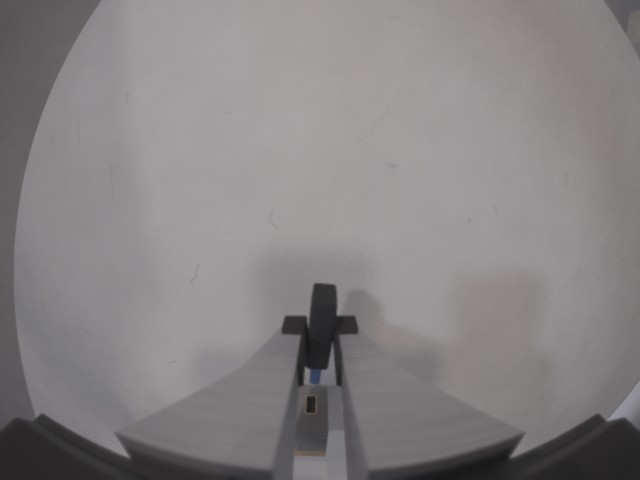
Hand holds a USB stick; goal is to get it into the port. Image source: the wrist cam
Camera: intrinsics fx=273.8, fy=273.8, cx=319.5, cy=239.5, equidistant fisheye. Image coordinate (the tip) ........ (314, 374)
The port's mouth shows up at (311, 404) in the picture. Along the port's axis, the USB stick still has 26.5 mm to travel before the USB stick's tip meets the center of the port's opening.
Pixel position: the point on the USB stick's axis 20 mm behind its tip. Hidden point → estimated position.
(318, 344)

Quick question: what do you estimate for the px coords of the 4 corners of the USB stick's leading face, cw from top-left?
(310, 364), (319, 365), (319, 384), (309, 383)

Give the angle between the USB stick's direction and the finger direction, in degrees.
78

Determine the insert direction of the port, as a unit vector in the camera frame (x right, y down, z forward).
[-0.04, 0.96, 0.27]

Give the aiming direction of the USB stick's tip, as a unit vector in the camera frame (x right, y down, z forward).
[-0.09, 0.92, 0.38]

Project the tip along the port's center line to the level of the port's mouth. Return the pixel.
(313, 409)

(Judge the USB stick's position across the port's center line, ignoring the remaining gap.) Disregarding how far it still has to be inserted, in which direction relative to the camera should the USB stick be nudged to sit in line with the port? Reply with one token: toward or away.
away

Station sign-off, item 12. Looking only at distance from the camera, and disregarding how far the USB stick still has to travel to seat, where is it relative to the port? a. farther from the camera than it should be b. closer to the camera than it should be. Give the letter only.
b

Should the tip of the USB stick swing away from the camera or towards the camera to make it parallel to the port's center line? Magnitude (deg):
7° towards

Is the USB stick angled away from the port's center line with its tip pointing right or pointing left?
Left

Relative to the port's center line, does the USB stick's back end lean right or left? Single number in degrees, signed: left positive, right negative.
-3
